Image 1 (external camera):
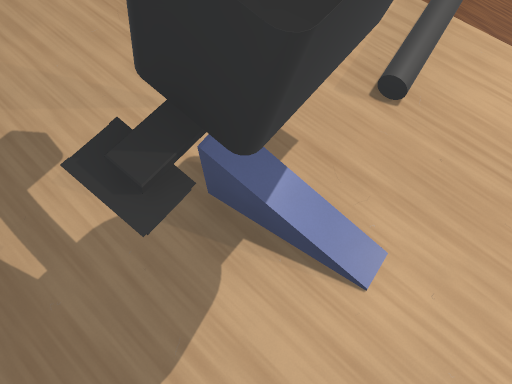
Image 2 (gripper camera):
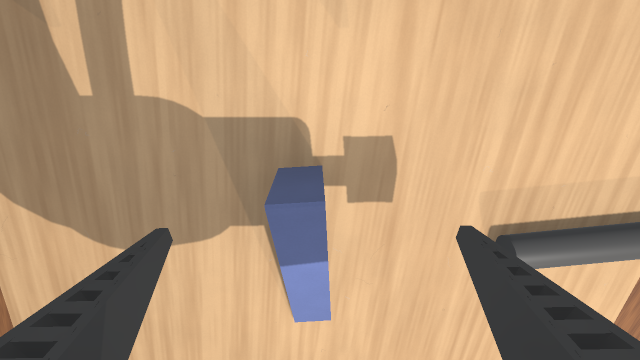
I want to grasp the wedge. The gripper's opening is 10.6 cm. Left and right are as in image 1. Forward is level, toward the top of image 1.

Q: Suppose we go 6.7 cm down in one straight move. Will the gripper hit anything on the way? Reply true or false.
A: true
